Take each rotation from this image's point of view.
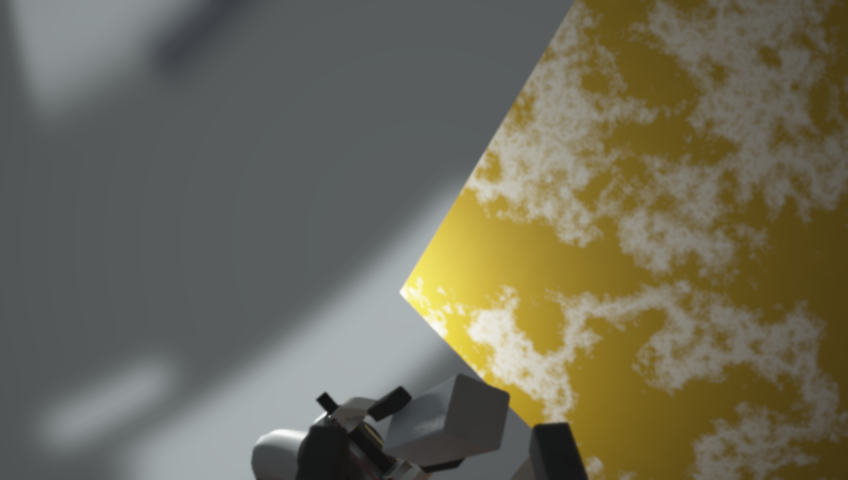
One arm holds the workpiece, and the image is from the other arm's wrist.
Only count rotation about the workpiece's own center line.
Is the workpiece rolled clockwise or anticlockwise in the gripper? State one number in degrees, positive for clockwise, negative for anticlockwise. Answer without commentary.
-27
